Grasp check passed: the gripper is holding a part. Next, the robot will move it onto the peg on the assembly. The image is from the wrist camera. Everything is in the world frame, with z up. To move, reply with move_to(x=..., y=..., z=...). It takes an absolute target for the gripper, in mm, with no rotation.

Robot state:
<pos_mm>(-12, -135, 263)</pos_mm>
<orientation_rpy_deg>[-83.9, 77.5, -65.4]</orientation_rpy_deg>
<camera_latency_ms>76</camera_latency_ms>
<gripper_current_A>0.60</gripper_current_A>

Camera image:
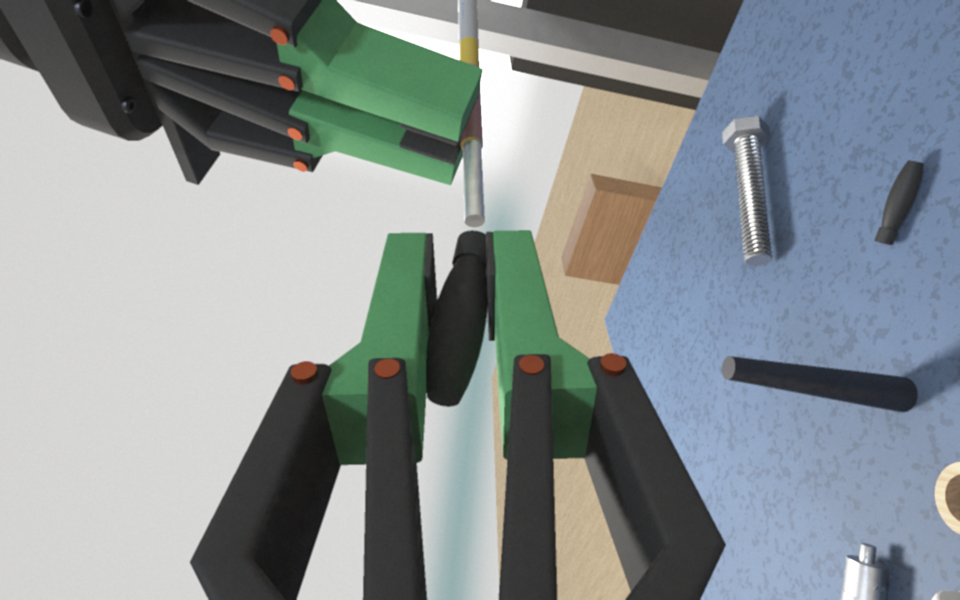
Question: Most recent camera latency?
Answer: 76 ms

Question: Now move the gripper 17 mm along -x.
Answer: move_to(x=-29, y=-135, z=263)
